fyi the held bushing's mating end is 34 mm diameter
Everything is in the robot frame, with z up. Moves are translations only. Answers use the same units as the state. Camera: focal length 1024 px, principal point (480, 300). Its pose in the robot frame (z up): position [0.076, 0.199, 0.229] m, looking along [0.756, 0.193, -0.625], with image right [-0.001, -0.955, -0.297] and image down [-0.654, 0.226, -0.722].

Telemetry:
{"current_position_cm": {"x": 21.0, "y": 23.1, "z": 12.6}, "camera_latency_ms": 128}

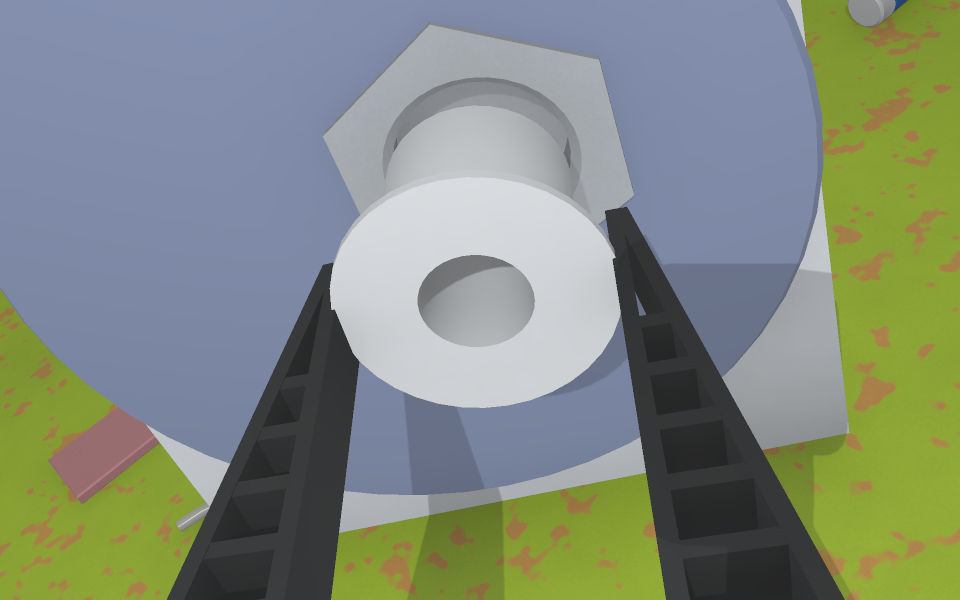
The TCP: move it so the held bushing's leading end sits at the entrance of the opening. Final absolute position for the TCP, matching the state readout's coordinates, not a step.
{"x": 22.6, "y": 23.2, "z": 12.0}
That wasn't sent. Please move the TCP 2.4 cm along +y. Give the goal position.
{"x": 21.0, "y": 25.5, "z": 12.6}
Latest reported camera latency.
128 ms
